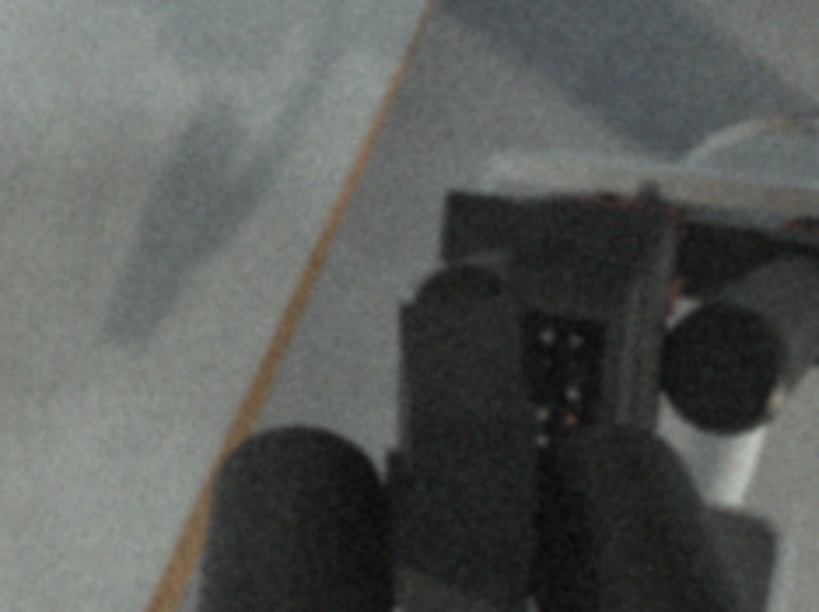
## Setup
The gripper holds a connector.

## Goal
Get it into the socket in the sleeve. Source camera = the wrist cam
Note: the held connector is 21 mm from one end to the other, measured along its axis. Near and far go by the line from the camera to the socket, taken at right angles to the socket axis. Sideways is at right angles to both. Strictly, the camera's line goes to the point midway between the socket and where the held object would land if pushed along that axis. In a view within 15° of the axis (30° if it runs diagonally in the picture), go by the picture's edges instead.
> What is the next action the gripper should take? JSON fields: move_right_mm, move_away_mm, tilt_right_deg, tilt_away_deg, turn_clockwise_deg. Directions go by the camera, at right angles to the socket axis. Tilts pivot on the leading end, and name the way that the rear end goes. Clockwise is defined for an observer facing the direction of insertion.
{"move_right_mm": 8.5, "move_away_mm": 9.5, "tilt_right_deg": -20, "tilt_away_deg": 8, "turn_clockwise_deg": 0}
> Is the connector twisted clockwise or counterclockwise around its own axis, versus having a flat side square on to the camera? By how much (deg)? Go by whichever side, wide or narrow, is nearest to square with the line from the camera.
Clockwise, 9°
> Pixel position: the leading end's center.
(446, 427)
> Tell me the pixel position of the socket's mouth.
(553, 424)
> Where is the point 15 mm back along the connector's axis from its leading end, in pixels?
(462, 525)
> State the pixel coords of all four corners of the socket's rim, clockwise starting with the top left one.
(514, 308), (606, 322), (591, 535), (505, 517)
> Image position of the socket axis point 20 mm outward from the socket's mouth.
(505, 526)
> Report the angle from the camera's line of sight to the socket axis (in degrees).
31°
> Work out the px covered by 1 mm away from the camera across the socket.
8.3
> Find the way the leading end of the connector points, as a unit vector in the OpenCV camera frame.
[0.02, -0.37, 0.93]
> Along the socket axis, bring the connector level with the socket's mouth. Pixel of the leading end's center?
(516, 311)
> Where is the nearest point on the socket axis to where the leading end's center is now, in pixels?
(491, 555)
